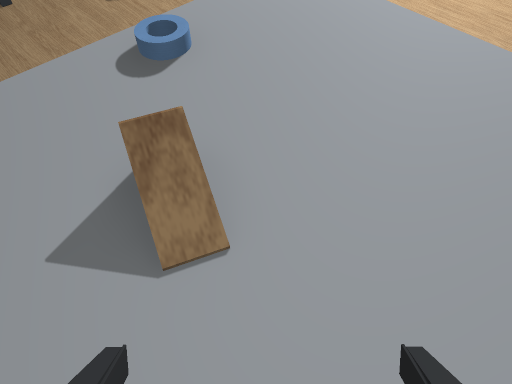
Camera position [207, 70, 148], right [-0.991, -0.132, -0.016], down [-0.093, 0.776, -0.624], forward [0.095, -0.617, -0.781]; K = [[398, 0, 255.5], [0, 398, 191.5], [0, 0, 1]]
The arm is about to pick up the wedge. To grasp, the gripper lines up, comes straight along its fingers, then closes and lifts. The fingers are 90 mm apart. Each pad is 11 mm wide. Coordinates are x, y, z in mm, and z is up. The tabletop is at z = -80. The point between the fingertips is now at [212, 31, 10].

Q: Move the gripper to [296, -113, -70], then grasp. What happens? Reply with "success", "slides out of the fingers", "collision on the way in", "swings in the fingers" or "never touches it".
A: success

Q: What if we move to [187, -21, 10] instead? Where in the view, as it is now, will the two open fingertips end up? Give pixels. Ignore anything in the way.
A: [228, 233] and [450, 232]
